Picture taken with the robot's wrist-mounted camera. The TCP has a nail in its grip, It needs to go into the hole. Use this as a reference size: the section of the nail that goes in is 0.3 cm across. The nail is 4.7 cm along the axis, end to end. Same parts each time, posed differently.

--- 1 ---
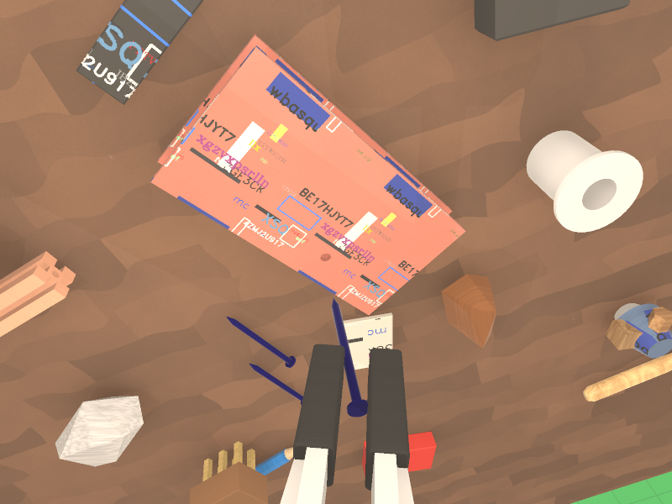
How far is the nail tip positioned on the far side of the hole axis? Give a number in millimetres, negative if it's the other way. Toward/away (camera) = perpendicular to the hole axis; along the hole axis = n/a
-4

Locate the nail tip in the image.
(333,298)

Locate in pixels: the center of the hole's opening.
(325,258)

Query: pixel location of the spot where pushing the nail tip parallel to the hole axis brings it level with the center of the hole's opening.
(322,251)

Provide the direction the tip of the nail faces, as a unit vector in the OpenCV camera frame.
[-0.16, -0.57, 0.80]

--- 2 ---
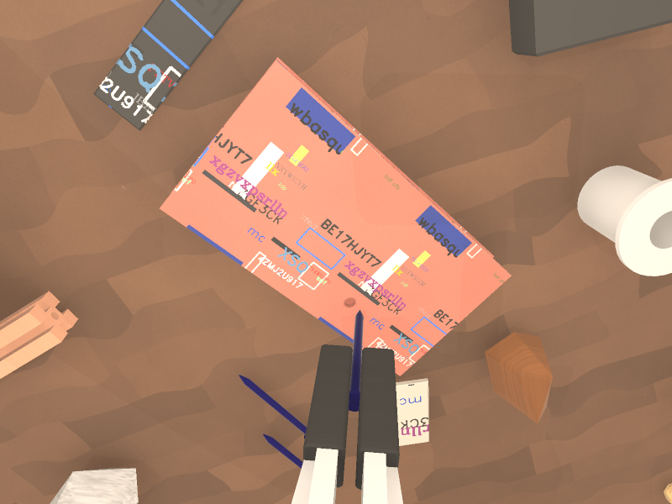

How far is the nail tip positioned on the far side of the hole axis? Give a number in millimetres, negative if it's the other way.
3

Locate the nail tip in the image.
(359,310)

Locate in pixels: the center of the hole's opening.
(350,303)

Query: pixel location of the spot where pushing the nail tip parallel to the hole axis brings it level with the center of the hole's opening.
(359,309)

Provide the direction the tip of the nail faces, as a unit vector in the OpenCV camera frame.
[0.06, -0.42, 0.90]

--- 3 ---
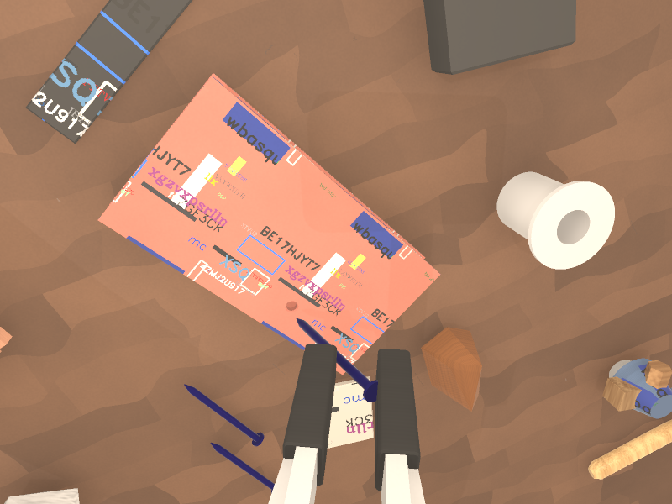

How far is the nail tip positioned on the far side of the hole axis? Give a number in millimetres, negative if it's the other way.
-1

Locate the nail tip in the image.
(296,318)

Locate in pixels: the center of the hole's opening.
(291,306)

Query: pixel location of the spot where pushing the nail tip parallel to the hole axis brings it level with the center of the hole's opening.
(293,303)

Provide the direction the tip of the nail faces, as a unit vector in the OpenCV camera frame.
[-0.54, -0.32, 0.78]

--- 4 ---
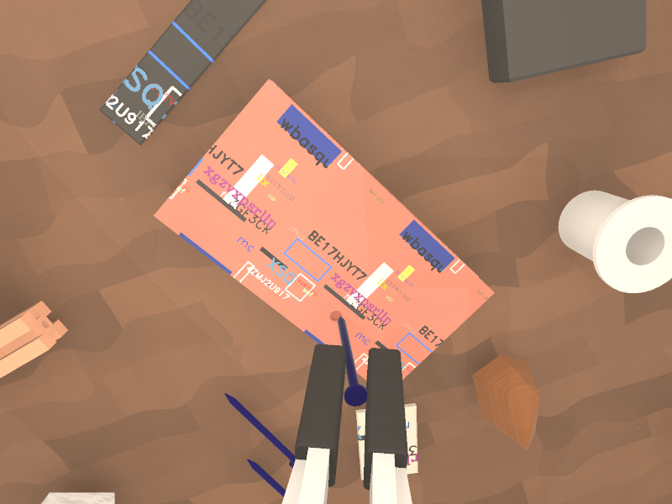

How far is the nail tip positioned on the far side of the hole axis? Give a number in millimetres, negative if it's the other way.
0

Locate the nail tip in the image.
(340,316)

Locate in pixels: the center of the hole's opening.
(336,316)

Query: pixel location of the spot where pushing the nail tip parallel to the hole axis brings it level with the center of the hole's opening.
(340,315)

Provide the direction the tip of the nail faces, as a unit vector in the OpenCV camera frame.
[-0.10, -0.33, 0.94]
